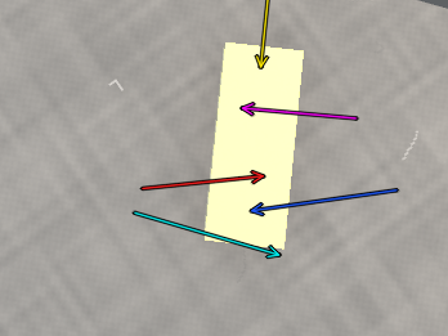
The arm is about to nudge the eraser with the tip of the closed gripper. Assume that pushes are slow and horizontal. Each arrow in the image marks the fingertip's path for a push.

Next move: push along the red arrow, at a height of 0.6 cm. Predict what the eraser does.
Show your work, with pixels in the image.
The push goes from [142, 188] to [263, 176].
In the image, it goes mostly right.
The center of mass is at [252, 144].
The push's line passes below the center of mass.
Pushing right, below the center of mass, turns it counterclockwise.
Answer: It slides, and turns counterclockwise by about 40° (seen from above).
